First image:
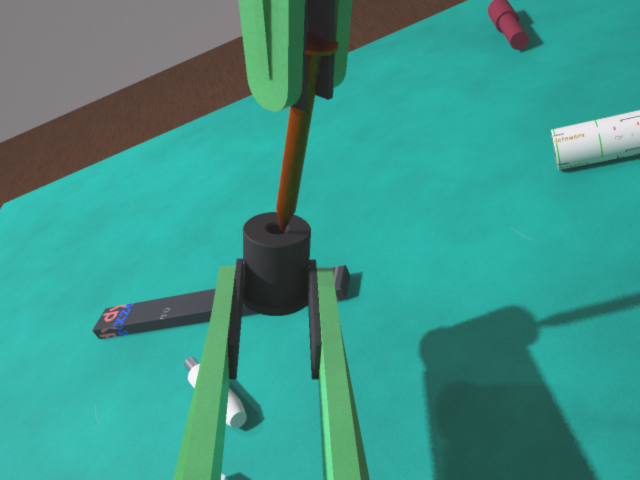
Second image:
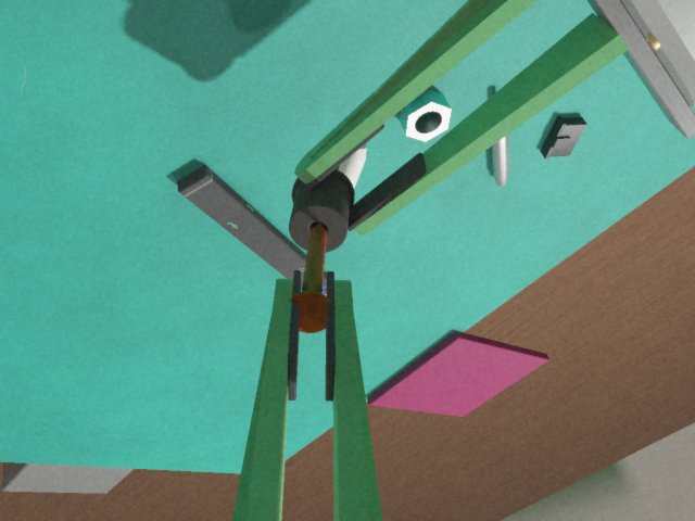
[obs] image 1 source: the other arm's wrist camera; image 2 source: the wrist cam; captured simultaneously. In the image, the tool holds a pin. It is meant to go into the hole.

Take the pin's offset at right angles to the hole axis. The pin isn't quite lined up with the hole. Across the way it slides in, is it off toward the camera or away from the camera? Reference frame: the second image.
toward

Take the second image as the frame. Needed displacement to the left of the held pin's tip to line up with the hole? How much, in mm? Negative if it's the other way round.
0.1

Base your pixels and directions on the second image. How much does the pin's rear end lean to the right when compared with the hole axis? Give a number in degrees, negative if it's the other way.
1

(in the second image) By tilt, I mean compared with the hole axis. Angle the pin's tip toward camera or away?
toward

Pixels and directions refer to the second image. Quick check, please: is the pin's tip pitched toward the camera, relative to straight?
No
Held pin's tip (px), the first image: [282, 231]
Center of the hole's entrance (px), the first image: [277, 228]
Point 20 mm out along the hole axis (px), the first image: [278, 166]
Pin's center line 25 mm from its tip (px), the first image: [293, 160]
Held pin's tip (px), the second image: [319, 223]
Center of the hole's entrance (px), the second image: [317, 230]
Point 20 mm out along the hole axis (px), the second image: [312, 265]
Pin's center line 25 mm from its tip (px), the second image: [315, 256]
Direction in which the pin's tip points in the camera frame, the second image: [0.00, -0.45, 0.89]
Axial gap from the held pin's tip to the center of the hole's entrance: 0.2 mm
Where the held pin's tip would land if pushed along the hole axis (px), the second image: [319, 223]
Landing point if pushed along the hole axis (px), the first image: [282, 231]

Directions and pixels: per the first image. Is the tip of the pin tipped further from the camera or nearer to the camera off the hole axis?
Further
